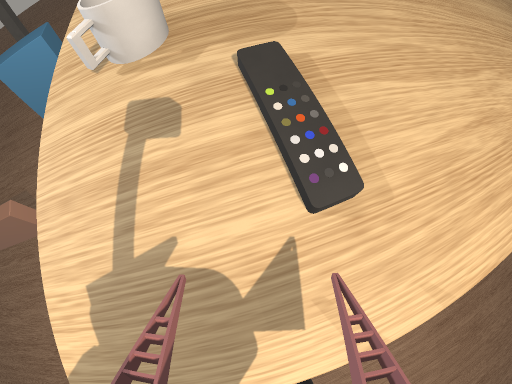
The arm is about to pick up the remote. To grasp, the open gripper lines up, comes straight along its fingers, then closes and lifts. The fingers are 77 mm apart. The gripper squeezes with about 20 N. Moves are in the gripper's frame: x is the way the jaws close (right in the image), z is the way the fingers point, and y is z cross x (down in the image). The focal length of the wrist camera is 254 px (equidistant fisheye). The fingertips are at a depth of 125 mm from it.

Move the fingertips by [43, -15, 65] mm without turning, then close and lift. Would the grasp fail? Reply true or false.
false
